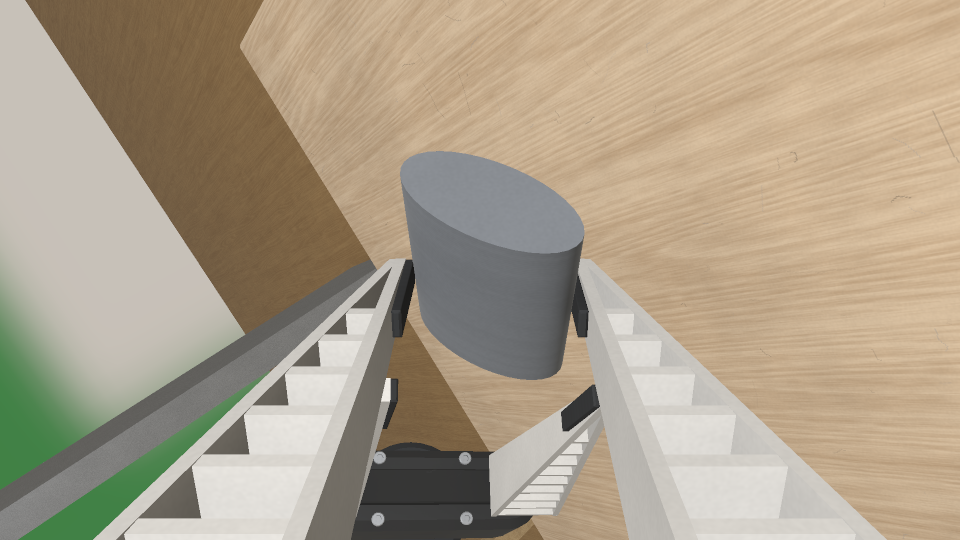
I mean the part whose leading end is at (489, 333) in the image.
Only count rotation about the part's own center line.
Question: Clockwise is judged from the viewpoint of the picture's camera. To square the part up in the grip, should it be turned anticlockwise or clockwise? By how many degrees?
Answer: 30° anticlockwise

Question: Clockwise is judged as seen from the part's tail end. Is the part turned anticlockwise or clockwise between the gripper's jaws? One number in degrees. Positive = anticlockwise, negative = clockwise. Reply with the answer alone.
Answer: -30
